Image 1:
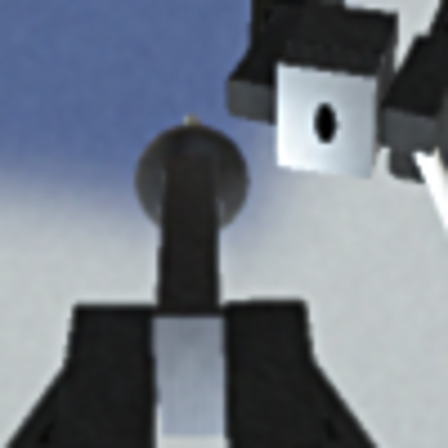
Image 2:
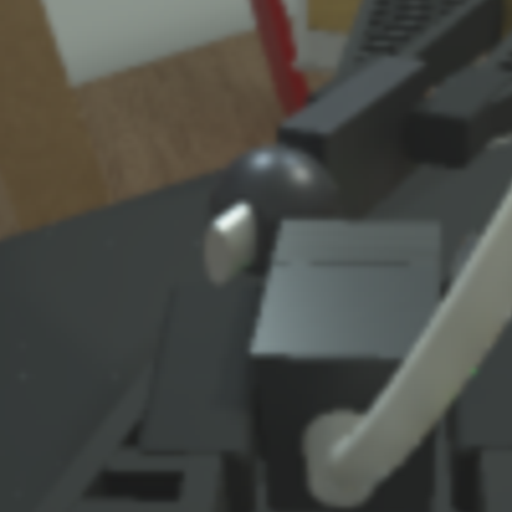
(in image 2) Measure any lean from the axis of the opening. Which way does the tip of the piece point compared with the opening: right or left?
Left
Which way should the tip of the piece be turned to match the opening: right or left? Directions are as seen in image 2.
Right
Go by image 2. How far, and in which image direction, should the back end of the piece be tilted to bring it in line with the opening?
21° to the left
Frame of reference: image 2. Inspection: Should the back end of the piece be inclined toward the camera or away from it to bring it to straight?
The back end should be inclined 5° toward the camera.
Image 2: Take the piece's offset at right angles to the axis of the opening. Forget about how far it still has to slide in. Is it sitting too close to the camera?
No
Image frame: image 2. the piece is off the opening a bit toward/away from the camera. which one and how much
away, 8 mm
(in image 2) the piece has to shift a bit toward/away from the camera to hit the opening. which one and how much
toward, 8 mm
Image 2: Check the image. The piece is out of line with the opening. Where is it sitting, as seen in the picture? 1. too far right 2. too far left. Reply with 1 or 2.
2
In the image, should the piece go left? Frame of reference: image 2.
No
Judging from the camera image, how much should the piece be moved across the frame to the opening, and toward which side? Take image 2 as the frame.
19 mm toward the right
